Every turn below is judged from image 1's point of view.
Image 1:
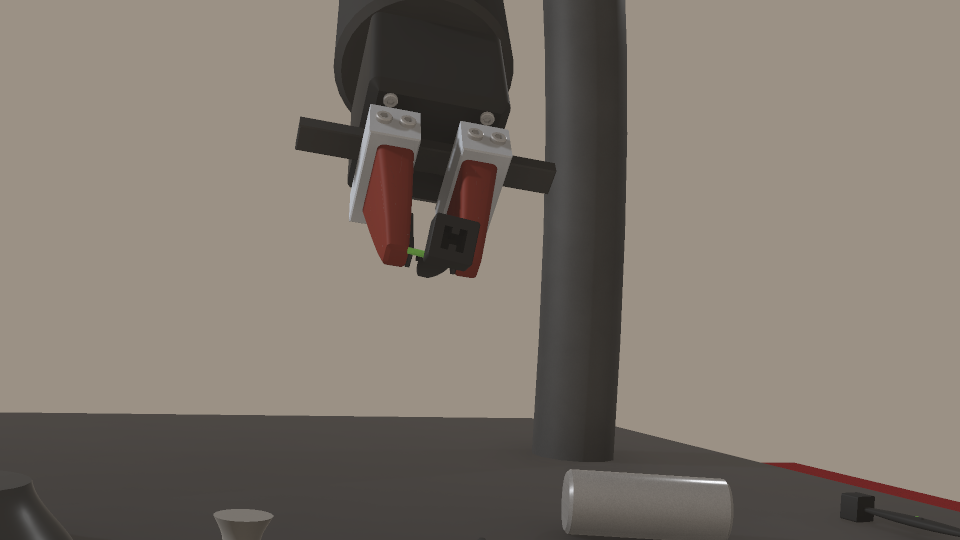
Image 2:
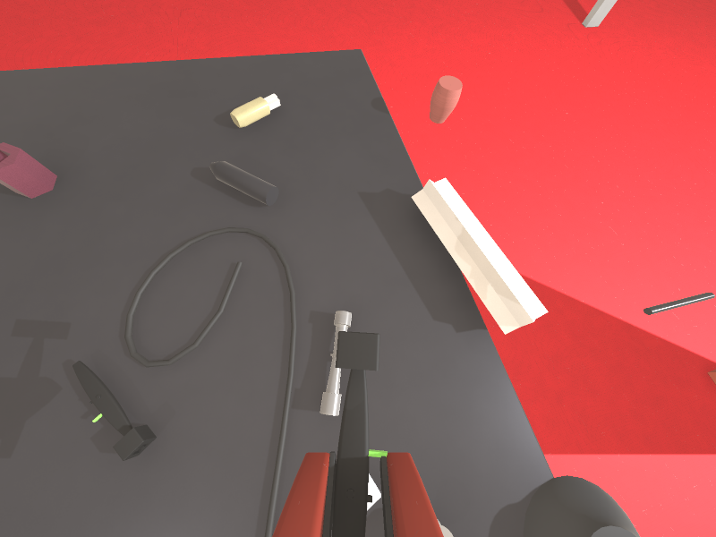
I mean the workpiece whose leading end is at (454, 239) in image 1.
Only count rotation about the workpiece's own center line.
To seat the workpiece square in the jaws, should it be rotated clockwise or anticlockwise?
anticlockwise
